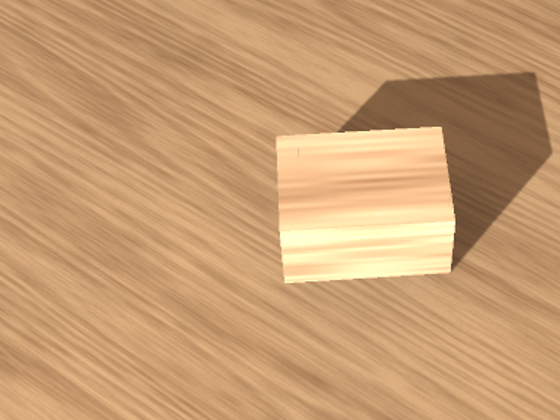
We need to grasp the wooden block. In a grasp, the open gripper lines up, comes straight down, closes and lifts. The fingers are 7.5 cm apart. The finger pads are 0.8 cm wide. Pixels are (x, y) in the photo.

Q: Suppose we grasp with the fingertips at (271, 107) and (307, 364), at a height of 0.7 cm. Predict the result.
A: It's held firmly, and lifts cleanly.
